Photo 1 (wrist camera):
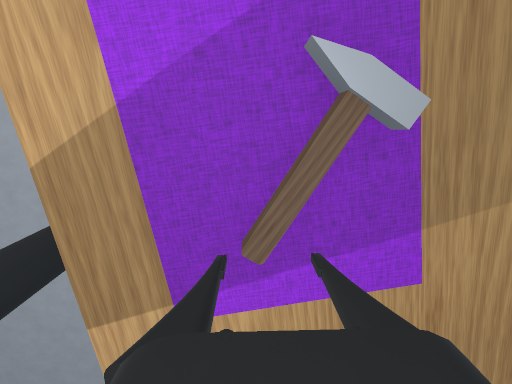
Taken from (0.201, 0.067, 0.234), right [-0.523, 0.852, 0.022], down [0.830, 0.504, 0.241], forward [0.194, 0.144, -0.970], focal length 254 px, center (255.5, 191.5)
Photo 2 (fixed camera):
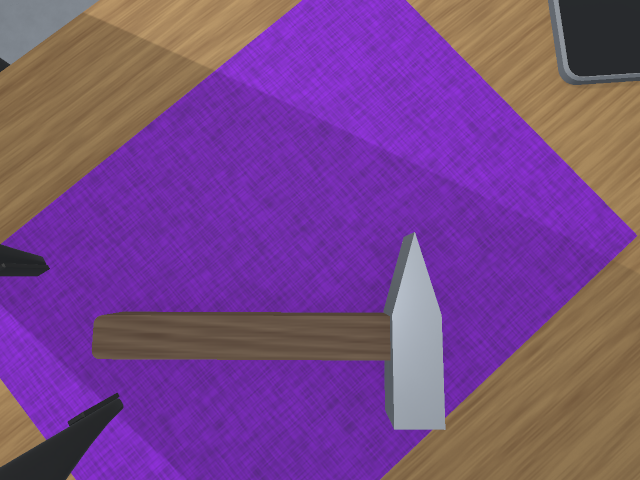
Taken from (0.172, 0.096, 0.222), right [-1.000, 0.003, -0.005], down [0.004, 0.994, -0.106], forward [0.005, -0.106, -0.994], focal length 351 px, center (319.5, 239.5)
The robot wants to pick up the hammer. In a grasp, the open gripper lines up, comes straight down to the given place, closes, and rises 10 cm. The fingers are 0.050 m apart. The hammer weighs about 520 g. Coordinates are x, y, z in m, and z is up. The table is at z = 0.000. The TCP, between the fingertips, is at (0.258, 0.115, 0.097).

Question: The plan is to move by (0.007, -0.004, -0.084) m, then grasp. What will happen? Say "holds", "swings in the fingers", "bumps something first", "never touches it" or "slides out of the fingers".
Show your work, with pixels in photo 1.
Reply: Open fingertips: (227, 216) and (281, 215)
Their height above the table: 0.013 m
Way in: a finger hits the hammer at (283, 215).
Answer: bumps something first

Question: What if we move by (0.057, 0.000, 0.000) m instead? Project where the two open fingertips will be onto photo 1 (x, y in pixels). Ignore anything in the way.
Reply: (182, 327) and (260, 326)

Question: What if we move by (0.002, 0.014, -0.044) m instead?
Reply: (245, 240) and (310, 239)

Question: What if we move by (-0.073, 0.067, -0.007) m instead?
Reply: (384, 210) and (466, 209)

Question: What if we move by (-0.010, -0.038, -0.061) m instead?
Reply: (198, 188) and (261, 187)

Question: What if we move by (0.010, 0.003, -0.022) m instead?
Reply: (225, 255) and (297, 254)

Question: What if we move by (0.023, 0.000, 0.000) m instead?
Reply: (207, 287) and (289, 286)

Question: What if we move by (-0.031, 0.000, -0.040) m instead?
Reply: (253, 197) and (322, 196)

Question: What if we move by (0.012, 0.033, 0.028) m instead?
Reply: (266, 332) and (362, 330)
